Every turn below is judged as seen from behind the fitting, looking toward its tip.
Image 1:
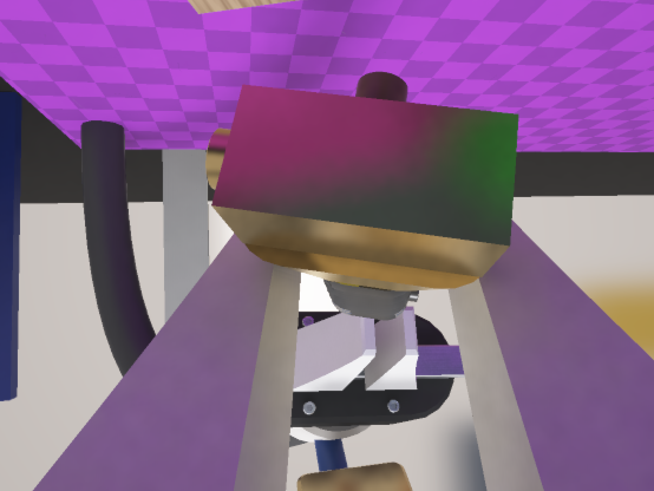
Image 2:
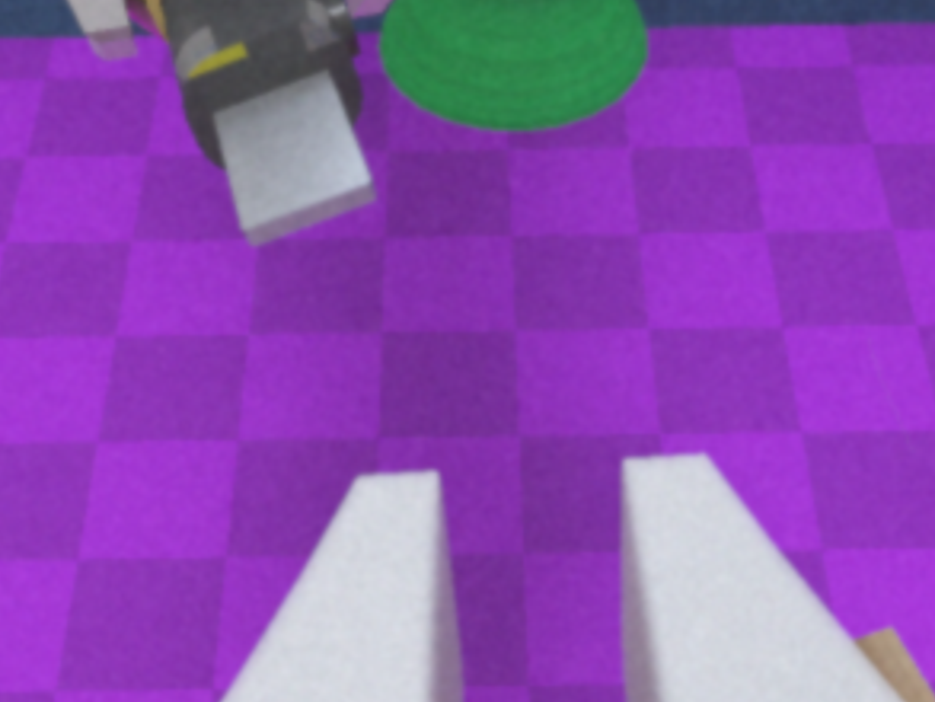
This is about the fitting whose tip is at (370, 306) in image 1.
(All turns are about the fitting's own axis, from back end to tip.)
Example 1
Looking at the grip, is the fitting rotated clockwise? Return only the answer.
Yes
